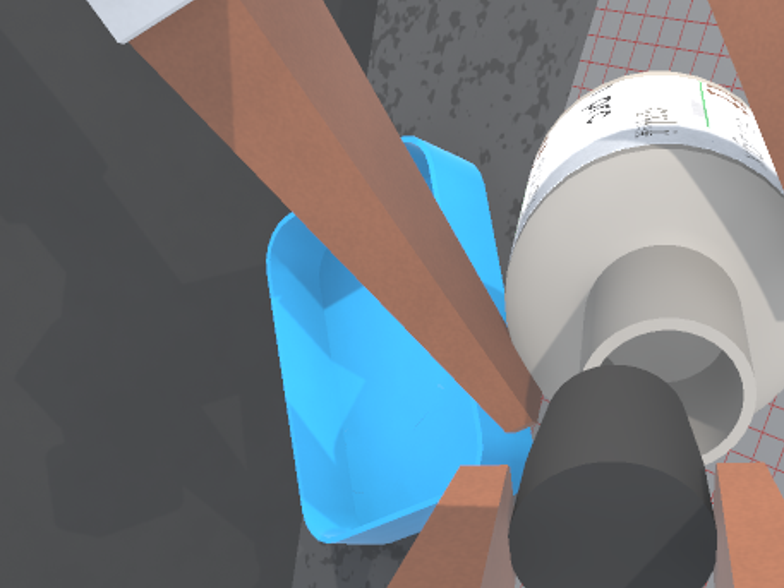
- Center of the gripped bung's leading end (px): x=616, y=428
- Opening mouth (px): x=666, y=400
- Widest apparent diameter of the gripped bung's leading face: 143 px
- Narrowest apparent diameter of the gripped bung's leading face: 121 px
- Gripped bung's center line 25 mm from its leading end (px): x=613, y=527
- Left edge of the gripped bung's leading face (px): x=544, y=429
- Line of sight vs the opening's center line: 30.7°
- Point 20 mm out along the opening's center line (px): x=670, y=464
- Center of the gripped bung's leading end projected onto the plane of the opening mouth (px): x=617, y=363
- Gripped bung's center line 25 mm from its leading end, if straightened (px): x=613, y=527
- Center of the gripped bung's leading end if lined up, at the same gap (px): x=670, y=466
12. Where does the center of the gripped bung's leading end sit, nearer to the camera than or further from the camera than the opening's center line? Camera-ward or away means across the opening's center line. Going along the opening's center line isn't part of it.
Nearer
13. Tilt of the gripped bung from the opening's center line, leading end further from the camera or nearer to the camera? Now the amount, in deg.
0.0°
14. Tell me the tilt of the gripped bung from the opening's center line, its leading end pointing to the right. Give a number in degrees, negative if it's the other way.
0.0
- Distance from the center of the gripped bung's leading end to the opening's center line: 11 mm
